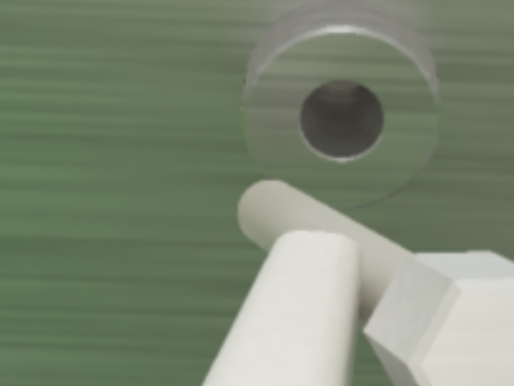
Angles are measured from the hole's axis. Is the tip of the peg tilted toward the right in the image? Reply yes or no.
no

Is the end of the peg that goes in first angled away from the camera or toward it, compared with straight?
away

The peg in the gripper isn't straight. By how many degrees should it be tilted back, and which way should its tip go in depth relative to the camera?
19°, tip toward the camera

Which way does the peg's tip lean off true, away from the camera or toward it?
Away

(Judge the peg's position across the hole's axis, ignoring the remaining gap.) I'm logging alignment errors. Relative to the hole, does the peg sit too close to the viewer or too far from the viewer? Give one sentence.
It sits too far from the viewer.

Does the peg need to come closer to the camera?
Yes.

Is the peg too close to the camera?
No.

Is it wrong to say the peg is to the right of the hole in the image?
Yes
